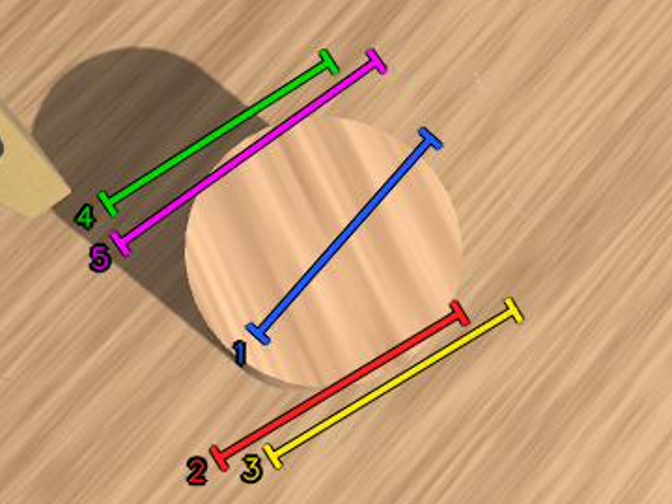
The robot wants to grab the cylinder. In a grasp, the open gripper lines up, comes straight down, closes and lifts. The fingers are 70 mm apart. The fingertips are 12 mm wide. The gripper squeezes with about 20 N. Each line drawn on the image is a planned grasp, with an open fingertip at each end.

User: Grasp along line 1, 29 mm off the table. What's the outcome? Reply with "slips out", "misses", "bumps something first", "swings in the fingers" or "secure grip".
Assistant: bumps something first
